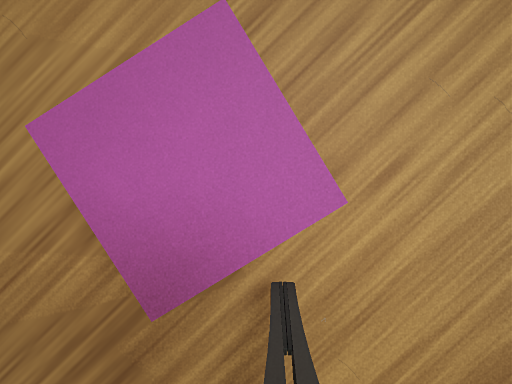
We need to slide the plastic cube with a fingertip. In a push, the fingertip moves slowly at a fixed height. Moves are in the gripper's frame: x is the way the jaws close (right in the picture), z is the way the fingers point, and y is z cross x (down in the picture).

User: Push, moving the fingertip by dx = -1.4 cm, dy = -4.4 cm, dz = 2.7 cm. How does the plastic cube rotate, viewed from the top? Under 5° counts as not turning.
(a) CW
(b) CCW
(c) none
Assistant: b

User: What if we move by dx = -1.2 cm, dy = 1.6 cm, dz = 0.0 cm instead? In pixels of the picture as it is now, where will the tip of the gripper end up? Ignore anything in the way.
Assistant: (252, 309)

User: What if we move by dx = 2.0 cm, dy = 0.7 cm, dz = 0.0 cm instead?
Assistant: (329, 295)

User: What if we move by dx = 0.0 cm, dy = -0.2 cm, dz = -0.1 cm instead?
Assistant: (282, 283)

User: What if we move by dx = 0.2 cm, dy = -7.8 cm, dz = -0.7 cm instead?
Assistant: (303, 102)
